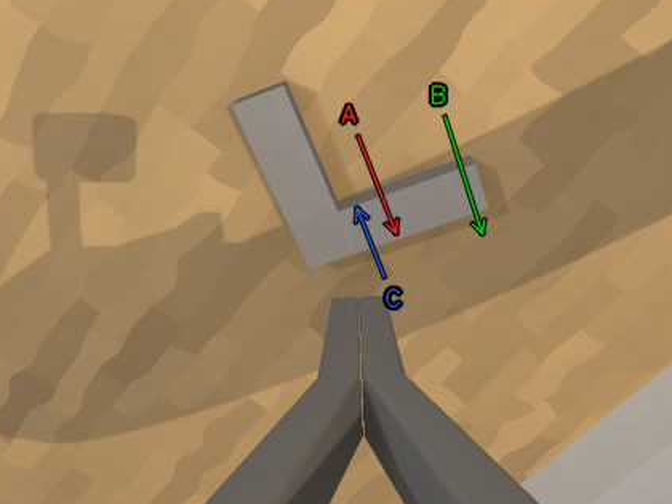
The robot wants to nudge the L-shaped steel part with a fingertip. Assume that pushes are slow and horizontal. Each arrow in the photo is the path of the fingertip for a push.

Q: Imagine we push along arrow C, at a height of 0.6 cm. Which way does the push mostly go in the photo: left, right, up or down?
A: up

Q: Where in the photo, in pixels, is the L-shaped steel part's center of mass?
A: (348, 190)

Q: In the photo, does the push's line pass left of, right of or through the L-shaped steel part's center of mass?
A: Through it

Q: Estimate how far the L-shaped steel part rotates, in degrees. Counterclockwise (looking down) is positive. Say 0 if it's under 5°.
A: 0
